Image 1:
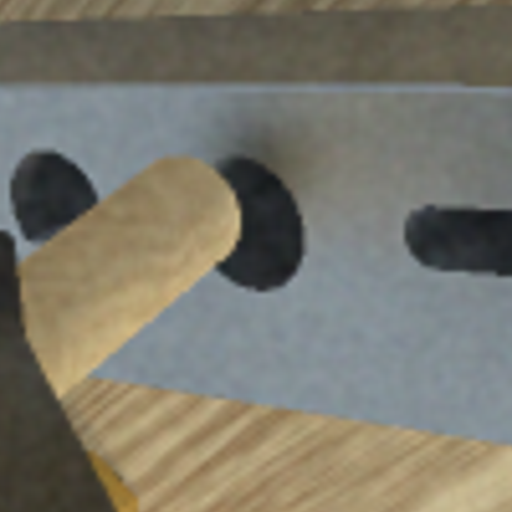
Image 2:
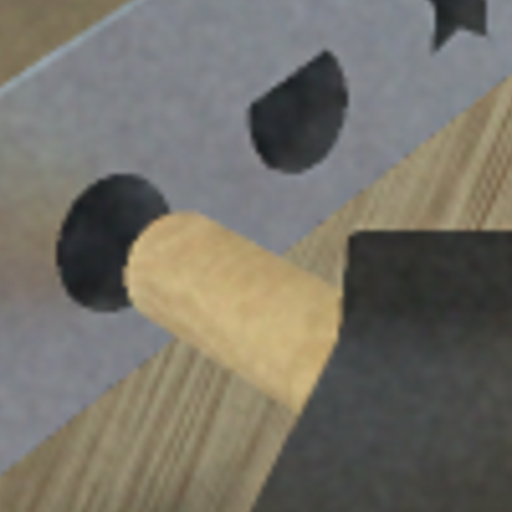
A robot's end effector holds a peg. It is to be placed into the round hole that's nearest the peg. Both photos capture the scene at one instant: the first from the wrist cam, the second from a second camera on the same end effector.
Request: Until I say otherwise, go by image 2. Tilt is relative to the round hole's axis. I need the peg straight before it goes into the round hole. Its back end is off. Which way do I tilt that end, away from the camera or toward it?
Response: Away from the camera.
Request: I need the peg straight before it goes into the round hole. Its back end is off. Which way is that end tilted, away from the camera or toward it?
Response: Toward the camera.
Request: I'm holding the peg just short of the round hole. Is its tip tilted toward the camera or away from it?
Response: Away from the camera.
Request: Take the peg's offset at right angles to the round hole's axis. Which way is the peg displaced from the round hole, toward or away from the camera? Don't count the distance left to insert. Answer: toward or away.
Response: away
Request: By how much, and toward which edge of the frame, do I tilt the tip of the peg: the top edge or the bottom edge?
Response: 5° toward the bottom edge
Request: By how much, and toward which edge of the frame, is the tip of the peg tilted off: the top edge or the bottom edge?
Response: 5° toward the top edge
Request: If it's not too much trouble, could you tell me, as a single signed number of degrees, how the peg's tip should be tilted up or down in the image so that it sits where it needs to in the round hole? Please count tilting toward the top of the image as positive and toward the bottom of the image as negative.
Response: -5°
